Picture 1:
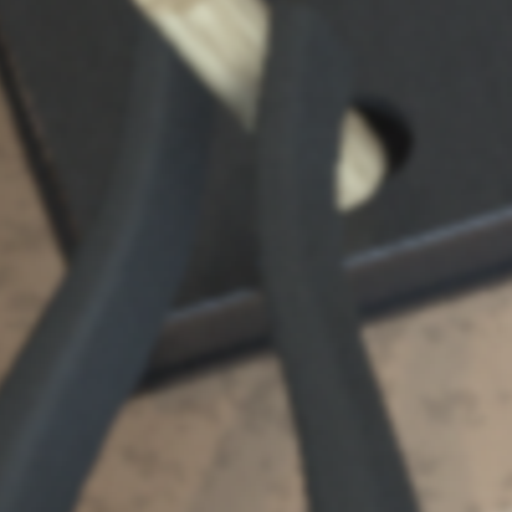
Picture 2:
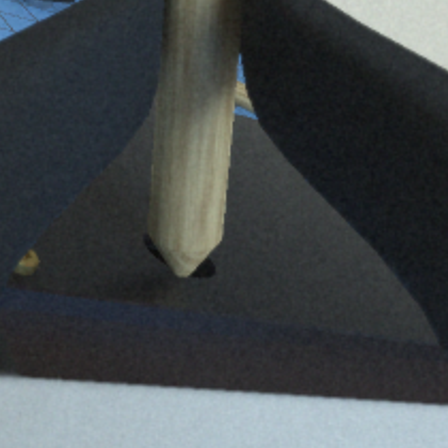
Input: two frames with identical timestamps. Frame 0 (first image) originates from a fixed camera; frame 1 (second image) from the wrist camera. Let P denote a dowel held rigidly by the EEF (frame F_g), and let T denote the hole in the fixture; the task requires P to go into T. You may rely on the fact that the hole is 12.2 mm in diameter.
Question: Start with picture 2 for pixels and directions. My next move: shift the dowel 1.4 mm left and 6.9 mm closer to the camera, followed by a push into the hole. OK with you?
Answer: No. That move goes the wrong way. Swing the dowel's top 19° right and 10° farther from the camera, pivoting on its tip. Shift the dowel 1.4 mm left and 6.9 mm farther from the camera. Then slide it straight in.
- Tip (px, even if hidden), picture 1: (356, 186)
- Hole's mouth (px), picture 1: (364, 138)
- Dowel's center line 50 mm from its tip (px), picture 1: (218, 21)
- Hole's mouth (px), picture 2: (179, 254)
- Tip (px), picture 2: (181, 271)
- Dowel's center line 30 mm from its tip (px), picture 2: (197, 80)
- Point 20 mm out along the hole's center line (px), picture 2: (237, 141)
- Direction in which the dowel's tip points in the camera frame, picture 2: [-0.06, 0.94, 0.34]
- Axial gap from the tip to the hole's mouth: 0.7 mm
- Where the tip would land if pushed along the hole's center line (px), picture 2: (179, 275)
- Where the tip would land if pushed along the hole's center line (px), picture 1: (356, 189)
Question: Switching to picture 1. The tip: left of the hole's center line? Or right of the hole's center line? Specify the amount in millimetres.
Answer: Left, 0.2 mm
